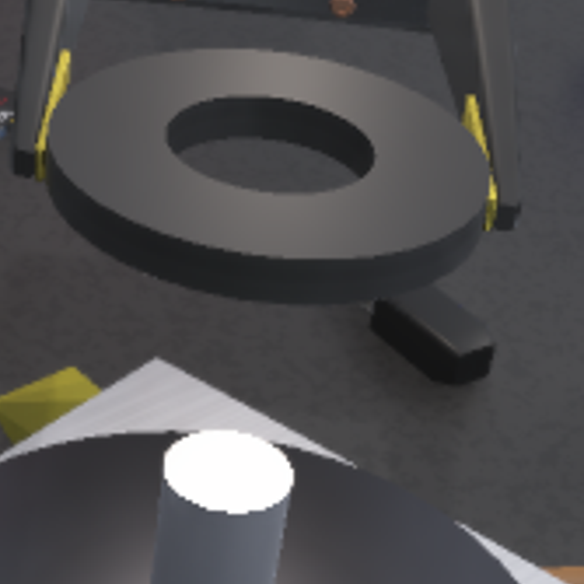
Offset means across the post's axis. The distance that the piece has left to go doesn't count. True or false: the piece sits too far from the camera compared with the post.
True

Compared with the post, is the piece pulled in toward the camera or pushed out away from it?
Pushed out
